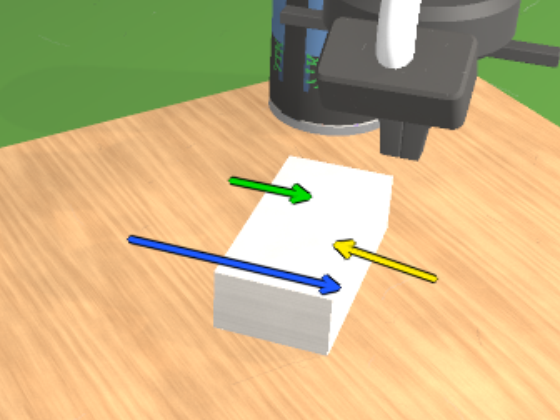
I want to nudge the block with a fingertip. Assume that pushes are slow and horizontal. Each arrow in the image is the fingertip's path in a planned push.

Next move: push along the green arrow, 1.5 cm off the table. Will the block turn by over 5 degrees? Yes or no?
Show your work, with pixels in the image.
The push goes from (231, 180) to (307, 196).
In the image, it goes mostly right.
The center of mass is at (307, 248).
The push's line passes above the center of mass.
Pushing right, above the center of mass, turns it clockwise.
Answer: Yes
